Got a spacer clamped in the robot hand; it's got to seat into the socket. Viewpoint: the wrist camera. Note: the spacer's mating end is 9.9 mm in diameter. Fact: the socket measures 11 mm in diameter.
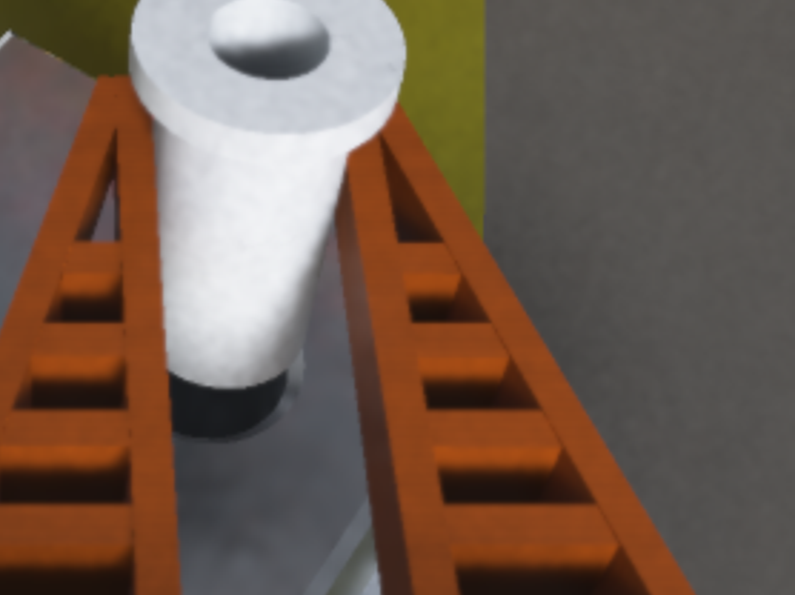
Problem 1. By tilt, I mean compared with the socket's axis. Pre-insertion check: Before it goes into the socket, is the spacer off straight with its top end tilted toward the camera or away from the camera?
Its top end is tilted 5° away from the camera.
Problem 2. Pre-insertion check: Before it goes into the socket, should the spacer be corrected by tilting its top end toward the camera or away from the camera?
Its top end should be tilted 5° toward the camera.
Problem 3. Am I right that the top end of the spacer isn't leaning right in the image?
Yes
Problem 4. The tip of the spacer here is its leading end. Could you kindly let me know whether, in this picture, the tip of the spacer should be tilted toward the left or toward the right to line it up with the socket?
The tip should be tilted toward the left.
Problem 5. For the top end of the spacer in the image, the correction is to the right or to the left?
right
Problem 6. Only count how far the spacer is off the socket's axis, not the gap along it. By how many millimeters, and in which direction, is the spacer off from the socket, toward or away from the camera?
4 mm toward the camera
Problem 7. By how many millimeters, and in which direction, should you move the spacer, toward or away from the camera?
4 mm away from the camera
